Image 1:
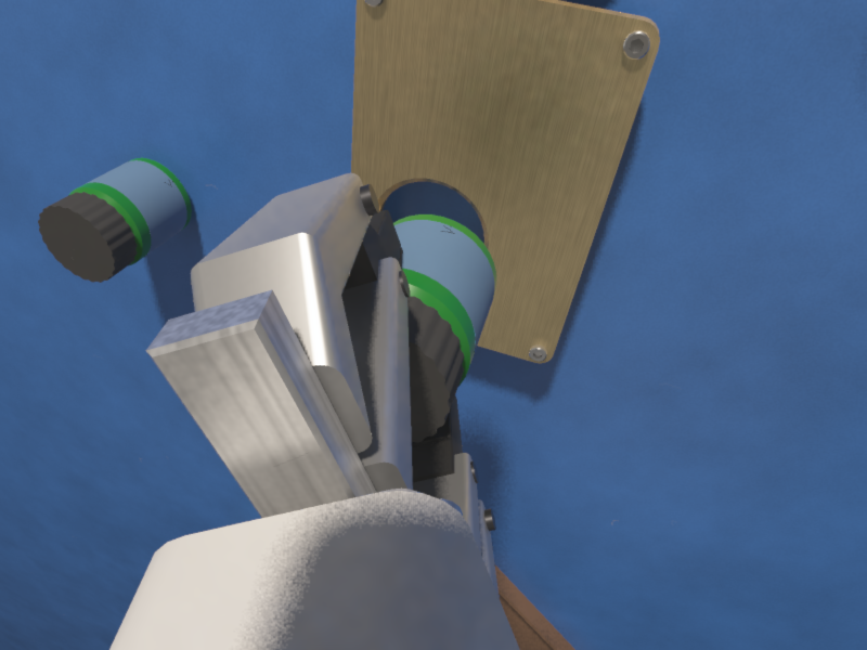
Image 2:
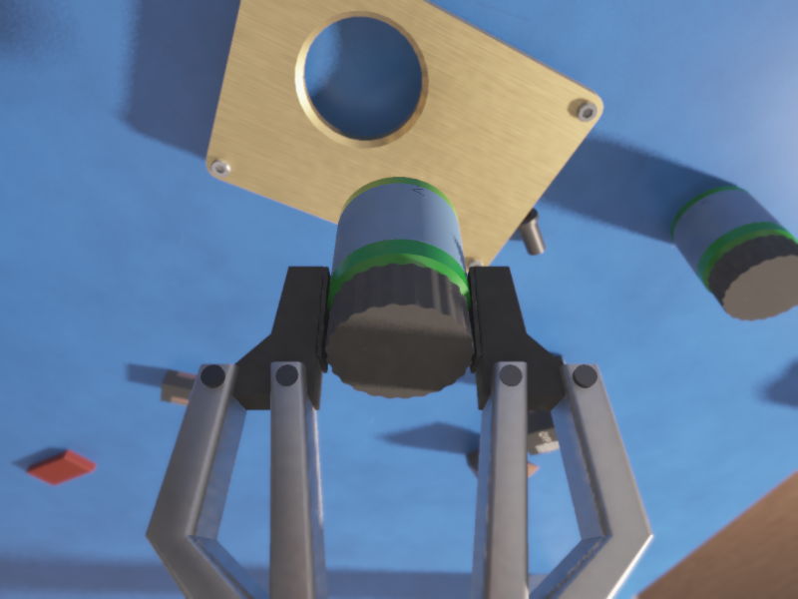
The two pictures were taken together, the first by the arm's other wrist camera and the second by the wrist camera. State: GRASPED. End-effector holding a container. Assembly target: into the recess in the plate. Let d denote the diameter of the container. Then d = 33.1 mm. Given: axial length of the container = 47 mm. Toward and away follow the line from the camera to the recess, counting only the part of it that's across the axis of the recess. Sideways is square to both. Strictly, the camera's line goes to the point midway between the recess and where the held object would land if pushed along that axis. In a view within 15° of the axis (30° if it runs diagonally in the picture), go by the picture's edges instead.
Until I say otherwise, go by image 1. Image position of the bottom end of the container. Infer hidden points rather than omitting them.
(434, 270)
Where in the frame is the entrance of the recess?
(428, 237)
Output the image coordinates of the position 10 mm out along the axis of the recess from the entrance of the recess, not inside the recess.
(419, 251)
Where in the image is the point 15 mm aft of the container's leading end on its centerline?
(418, 302)
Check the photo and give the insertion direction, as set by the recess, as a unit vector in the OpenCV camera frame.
[0.30, -0.59, 0.75]
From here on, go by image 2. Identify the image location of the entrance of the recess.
(362, 85)
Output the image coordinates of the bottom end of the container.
(398, 225)
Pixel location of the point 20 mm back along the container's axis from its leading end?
(398, 273)
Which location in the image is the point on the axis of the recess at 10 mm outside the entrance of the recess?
(360, 97)
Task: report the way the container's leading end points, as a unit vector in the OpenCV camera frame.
[-0.01, -0.70, 0.71]
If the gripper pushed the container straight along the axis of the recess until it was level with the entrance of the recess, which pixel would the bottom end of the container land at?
(398, 148)
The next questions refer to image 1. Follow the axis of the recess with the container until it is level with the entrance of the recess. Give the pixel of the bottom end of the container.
(478, 196)
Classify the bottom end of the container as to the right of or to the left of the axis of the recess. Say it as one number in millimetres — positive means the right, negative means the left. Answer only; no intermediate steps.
7
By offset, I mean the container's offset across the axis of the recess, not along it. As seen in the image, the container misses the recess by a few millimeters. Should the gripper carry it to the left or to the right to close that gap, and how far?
To the left, 7 mm
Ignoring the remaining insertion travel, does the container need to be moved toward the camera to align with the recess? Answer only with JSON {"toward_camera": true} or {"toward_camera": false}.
{"toward_camera": false}
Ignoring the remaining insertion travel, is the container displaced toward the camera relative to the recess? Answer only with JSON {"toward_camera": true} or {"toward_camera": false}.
{"toward_camera": true}
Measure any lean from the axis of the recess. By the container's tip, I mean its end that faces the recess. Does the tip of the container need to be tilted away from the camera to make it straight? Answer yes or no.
no
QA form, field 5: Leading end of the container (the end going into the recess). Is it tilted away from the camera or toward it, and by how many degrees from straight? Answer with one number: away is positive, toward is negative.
2°
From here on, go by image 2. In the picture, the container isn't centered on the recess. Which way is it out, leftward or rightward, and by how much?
Rightward, 13 mm
